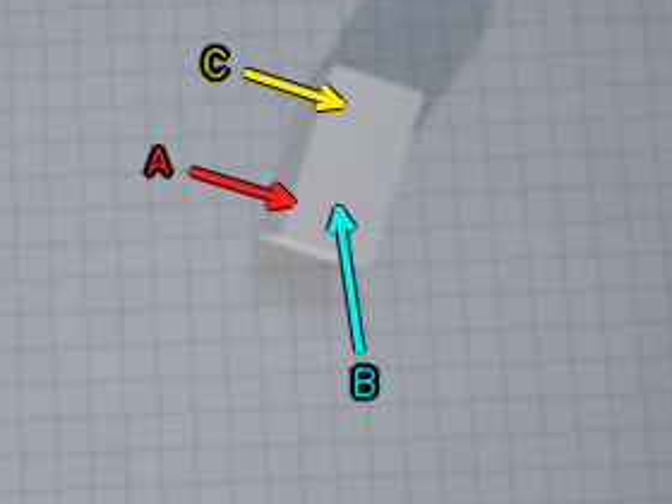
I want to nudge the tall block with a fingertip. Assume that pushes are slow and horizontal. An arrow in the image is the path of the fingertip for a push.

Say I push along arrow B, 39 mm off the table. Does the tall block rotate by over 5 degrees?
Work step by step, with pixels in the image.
The push goes from (359, 350) to (338, 209).
In the image, it goes mostly up.
The center of mass is at (330, 171).
The push's line passes through the center of mass.
Pushing up, through the center of mass, slides it with almost no turn.
Answer: No
